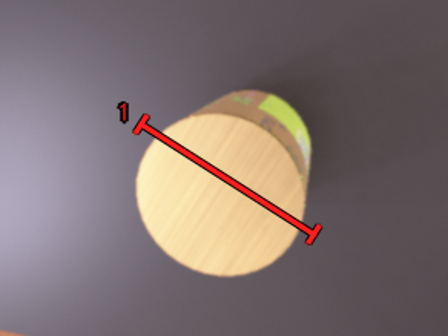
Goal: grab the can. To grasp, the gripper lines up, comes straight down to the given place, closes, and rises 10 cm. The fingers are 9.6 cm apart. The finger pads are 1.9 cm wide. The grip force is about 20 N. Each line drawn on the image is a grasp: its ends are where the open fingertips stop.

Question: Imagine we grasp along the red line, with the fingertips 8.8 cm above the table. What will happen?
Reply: It's held firmly, and lifts cleanly.
